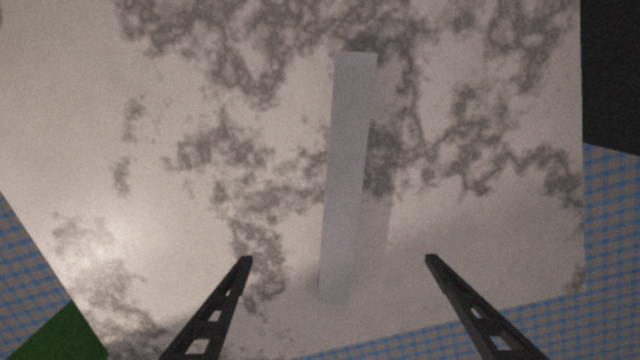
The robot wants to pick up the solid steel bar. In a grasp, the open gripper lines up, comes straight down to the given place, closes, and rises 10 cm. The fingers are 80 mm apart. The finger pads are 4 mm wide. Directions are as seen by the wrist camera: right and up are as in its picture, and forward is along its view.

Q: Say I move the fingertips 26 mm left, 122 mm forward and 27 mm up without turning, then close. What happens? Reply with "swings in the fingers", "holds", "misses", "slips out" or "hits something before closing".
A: hits something before closing
